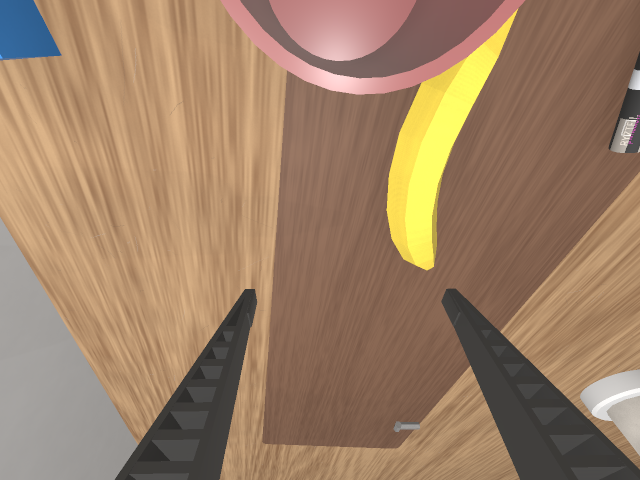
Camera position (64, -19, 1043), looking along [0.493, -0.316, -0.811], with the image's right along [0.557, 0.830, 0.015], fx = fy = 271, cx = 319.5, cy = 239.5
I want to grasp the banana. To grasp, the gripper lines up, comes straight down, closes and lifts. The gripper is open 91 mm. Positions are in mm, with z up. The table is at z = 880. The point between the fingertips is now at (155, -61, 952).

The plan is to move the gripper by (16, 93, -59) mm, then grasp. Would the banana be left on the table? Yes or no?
Yes

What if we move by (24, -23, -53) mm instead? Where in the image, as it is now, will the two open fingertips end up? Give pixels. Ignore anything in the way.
(267, 270) and (394, 270)

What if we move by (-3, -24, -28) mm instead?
(230, 273) and (384, 273)

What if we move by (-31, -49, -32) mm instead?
(164, 257) and (322, 257)

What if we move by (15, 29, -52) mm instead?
(321, 229) and (464, 229)
